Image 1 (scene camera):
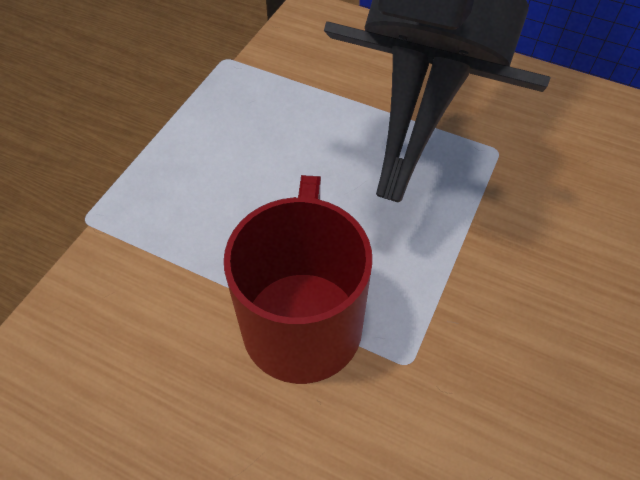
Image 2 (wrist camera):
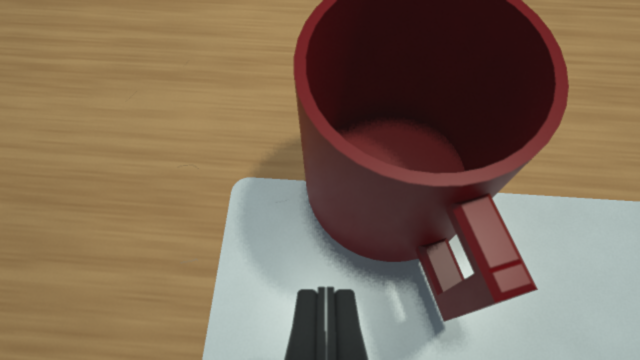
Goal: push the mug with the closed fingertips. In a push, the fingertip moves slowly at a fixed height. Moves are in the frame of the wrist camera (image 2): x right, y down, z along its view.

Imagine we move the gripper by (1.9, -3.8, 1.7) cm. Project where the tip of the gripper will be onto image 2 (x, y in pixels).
(387, 165)

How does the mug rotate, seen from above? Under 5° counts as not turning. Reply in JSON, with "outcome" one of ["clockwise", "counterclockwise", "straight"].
{"outcome": "straight"}

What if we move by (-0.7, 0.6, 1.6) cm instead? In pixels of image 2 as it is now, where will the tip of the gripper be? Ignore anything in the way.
(303, 313)

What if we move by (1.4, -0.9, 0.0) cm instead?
(378, 276)

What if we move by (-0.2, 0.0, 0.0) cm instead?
(318, 309)

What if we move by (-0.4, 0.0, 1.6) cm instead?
(313, 293)

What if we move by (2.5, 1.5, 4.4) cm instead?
(391, 313)

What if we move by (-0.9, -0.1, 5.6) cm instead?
(301, 263)
